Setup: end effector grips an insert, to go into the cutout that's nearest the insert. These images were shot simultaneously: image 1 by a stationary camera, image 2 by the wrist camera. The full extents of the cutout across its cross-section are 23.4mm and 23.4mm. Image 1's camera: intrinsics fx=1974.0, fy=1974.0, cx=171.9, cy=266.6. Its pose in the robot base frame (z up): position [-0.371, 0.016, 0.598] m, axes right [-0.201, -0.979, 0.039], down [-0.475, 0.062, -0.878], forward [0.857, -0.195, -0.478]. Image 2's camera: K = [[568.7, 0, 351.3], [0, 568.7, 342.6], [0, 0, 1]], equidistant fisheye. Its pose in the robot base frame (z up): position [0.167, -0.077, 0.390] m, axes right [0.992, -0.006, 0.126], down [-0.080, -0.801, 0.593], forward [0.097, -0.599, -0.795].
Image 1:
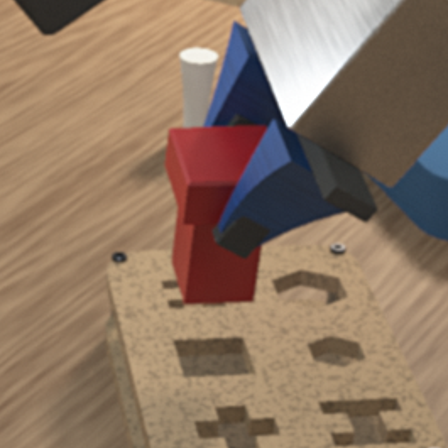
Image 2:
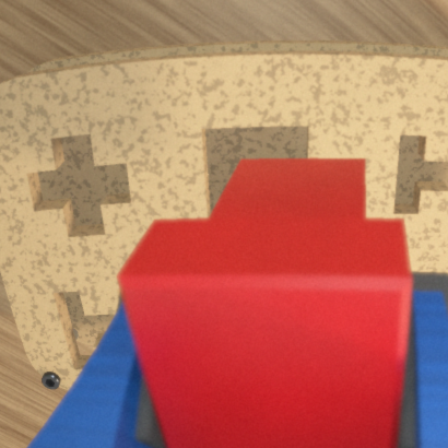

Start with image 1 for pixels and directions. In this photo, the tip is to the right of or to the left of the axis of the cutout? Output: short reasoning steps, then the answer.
Tip at [211, 284], cutout at [214, 356]
Gap along the axis ≈ 21.3 mm
Pushed straight in, it lands at [208, 341]
Its miss has a component of 6.4 px left
Scale that way ≈ 3.07 px/mm
Offset = 6.4 / 3.07 = 2.1 mm
Answer: left
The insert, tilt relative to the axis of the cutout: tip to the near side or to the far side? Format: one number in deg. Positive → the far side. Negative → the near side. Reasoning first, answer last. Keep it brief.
If it were straight, the insert would be seen about 61° from end-on
It's seen about 53° from end-on
Its rear end leans 61 - 53 = 8° to the near side, so its tip points to the far side
Answer: 8
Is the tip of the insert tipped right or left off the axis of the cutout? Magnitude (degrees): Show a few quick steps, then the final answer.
Tip at [211, 284]
50 mm back along its center line: [228, 155]
If it were straight, that would be at [219, 144]
The difference has a component of 9.8 px right
At about 3.23 px/mm, that's 9.8 / 3.23 = 3.0 mm
Its rear end leans asin(3.0 / 50) = 3° that way, so its tip points left
Answer: left, 3°
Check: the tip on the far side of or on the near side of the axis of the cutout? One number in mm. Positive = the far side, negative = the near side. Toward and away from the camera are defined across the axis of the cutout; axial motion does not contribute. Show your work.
Image 1: tip at [211, 284], cutout at [214, 356]
Image 2: tip at [305, 211], cutout at [256, 176]
Let g be the gap along the axis, d the offset away from image 1's camera, and s the offset to the right in image 1
s ≈ -2.1 mm
In image 1 it looks 23.3 mm out along the axis: 0.86 g + 0.52 d = 23.3
In image 2 it looks 9.9 mm across the axis (right is positive): 0.99 d - 0.1 s = 9.9
Solving: g = 21.2 mm, d = 9.8 mm
Answer: 9.8
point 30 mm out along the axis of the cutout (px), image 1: [218, 275]
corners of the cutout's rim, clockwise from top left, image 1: [173, 339], [243, 336], [256, 374], [184, 377]
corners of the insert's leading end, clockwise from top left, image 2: [249, 162], [358, 162], [357, 257], [256, 257]
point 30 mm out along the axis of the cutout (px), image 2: [252, 232]
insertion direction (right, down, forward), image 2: [-0.13, -0.59, 0.80]
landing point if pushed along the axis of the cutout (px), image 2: [300, 174]
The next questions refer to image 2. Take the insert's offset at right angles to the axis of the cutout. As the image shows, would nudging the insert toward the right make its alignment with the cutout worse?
Yes
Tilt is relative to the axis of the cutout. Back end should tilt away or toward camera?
toward
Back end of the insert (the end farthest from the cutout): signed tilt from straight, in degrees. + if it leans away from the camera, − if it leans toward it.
2°
